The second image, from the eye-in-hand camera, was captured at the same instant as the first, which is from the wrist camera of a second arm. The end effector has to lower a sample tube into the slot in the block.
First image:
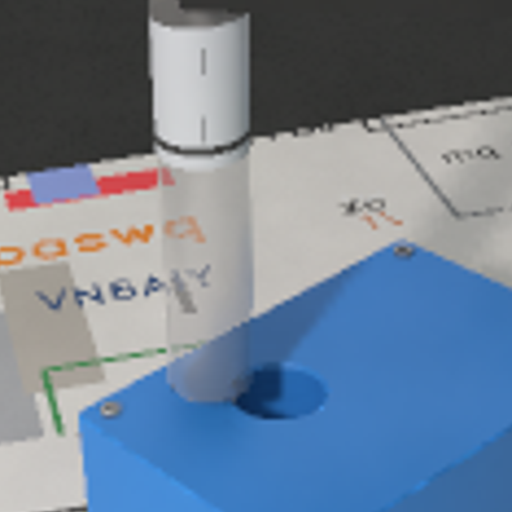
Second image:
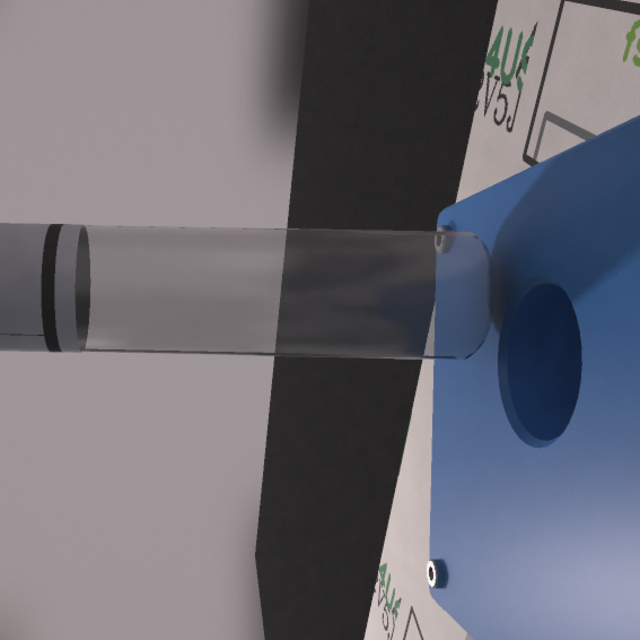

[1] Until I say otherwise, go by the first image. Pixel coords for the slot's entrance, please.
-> (278, 390)
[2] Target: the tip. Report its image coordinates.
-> (210, 382)
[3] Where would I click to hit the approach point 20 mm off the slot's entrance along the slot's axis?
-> (278, 306)
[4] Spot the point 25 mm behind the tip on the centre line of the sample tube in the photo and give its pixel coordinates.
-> (207, 275)
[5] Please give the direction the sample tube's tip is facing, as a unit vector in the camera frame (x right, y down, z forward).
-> [0.10, 0.79, 0.60]
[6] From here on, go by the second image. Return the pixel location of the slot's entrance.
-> (535, 361)
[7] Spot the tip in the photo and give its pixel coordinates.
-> (470, 296)
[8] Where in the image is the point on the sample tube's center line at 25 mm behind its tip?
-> (283, 292)
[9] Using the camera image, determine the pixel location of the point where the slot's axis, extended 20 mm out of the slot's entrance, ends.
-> (366, 357)
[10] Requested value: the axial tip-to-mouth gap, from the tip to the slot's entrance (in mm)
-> 3
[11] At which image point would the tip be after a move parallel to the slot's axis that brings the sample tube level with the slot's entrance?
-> (496, 296)
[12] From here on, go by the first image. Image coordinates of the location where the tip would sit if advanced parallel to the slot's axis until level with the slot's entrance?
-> (211, 395)
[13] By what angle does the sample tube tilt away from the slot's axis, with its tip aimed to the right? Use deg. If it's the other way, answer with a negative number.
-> 0
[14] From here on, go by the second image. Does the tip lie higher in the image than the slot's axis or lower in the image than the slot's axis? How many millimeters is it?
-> 8 mm higher
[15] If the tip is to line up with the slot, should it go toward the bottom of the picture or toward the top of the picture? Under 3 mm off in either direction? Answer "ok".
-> down
